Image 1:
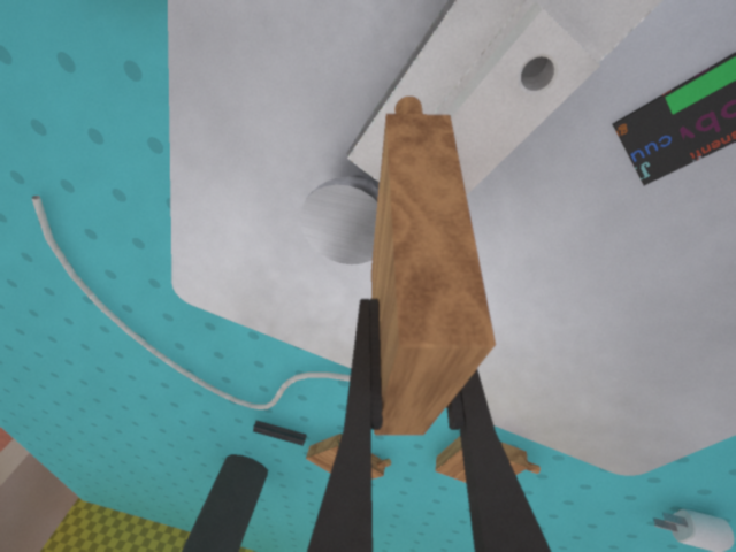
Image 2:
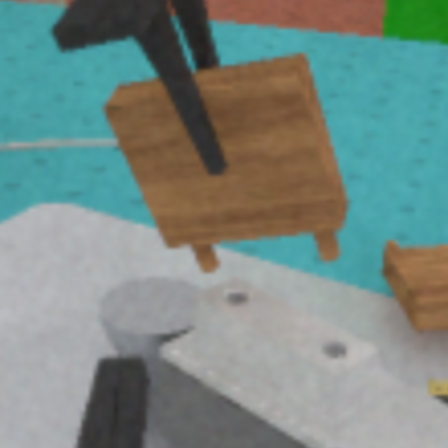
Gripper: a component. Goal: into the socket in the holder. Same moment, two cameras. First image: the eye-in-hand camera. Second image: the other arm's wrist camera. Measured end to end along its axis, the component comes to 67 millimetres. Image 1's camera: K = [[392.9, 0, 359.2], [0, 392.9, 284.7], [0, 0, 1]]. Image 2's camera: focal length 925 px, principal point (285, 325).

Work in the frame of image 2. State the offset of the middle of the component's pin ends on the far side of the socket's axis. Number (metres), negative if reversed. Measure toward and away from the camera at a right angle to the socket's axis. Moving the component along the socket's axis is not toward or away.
0.022
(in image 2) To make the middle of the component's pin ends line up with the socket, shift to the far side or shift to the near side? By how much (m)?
Near side, 0.022 m
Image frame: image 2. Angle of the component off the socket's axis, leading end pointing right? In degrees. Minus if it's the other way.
18
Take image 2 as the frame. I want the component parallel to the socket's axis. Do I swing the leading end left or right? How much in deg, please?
Left, 18 degrees
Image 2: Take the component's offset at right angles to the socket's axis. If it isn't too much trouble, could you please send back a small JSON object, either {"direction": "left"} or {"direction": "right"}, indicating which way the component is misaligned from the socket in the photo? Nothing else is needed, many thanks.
{"direction": "left"}
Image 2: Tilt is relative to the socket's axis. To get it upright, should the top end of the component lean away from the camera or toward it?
away
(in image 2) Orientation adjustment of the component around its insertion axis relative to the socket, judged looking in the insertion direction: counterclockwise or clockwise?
clockwise
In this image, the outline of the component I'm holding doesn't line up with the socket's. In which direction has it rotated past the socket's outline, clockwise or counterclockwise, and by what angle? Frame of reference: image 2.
Counterclockwise, 30°.
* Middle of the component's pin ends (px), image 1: (398, 172)
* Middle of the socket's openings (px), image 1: (477, 139)
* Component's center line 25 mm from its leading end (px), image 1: (403, 240)
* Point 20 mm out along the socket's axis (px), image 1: (476, 170)
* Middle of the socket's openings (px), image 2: (282, 321)
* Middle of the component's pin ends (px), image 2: (269, 262)
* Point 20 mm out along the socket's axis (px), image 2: (285, 265)
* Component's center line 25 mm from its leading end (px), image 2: (246, 200)
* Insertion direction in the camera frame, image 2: [-0.04, 0.85, 0.53]
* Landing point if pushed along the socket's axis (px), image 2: (268, 286)
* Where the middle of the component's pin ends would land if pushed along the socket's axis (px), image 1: (403, 159)
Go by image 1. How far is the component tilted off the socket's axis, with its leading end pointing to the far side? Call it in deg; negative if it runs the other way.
-16
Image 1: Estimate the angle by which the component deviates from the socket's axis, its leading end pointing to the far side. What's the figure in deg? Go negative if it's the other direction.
-16
